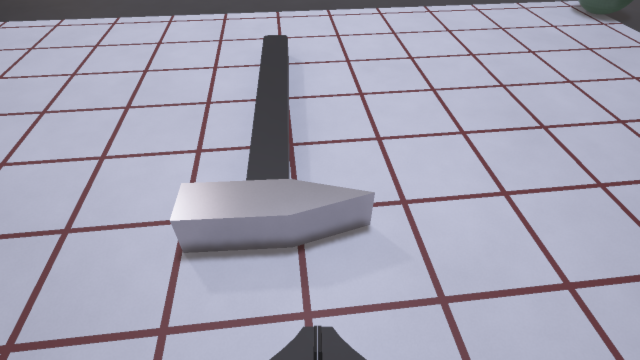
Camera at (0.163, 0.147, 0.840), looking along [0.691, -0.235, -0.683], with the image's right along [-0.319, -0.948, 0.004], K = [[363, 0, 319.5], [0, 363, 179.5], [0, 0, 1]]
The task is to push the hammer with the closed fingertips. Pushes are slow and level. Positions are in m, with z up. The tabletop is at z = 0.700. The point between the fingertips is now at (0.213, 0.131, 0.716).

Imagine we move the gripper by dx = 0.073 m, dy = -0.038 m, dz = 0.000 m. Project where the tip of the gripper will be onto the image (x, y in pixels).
(344, 180)

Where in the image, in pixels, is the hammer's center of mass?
(262, 195)

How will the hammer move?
It slides, and turns counterclockwise by about 25° (seen from above).

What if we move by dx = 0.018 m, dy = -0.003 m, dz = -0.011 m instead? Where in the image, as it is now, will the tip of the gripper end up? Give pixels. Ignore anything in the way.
(311, 309)

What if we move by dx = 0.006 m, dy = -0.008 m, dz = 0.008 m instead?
(335, 309)

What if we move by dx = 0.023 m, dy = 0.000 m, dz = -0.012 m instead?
(299, 300)

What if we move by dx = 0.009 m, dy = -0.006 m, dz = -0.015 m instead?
(324, 332)

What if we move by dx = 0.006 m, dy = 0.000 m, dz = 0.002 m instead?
(312, 324)

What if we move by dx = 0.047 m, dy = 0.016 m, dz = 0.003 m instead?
(244, 245)

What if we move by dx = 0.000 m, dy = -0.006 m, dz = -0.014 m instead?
(333, 354)

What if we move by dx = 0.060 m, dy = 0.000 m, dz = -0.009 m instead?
(277, 229)
